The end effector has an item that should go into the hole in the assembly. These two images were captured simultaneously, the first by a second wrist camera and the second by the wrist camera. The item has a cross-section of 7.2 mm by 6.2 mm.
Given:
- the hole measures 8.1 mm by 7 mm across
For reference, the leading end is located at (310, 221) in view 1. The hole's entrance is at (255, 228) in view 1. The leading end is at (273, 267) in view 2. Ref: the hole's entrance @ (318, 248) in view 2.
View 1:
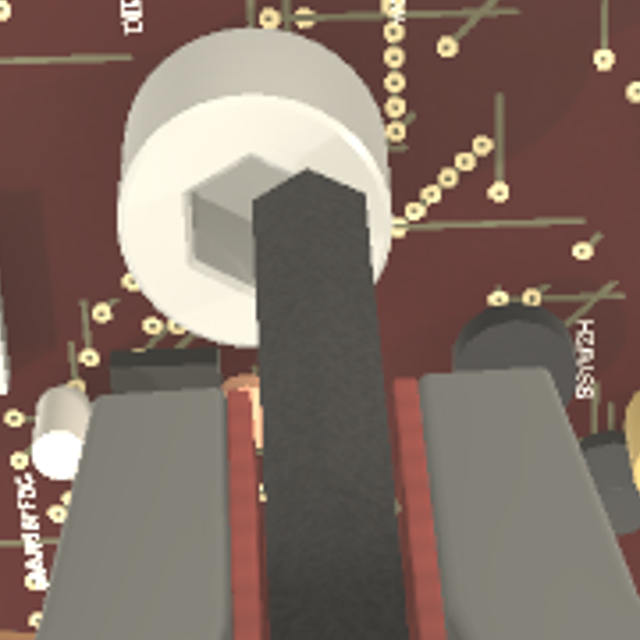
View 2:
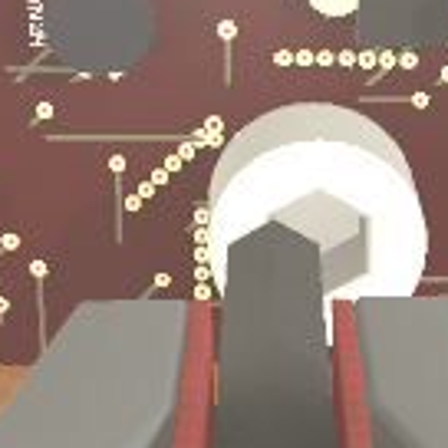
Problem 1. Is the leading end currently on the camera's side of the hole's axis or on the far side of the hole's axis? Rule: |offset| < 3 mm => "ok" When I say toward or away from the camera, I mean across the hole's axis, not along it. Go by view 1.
ok
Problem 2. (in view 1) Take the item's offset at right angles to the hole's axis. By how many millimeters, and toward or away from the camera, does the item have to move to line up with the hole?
1.1 mm away from the camera.
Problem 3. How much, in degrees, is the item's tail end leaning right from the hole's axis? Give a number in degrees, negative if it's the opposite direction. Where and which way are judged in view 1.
+1
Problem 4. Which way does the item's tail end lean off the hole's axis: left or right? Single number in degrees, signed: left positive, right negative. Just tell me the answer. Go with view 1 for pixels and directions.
-1
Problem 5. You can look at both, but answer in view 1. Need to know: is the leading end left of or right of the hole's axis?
Right
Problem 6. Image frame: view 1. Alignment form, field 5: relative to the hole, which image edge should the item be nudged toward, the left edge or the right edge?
Left edge
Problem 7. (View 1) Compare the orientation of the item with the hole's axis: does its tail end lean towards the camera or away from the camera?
Away
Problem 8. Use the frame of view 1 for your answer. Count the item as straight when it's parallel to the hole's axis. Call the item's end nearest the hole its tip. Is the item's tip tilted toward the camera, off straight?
Yes.
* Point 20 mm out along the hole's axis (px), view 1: (253, 406)
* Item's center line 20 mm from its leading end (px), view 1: (325, 431)
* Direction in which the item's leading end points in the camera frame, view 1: [-0.07, -0.69, 0.72]
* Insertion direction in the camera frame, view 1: [-0.05, -0.62, 0.78]
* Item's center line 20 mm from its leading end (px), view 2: (274, 359)
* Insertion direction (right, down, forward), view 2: [-0.10, -0.42, 0.90]
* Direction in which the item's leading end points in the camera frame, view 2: [-0.08, -0.34, 0.94]
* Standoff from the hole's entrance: 0.14 cm
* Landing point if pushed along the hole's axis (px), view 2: (273, 260)
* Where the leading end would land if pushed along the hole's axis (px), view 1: (310, 210)
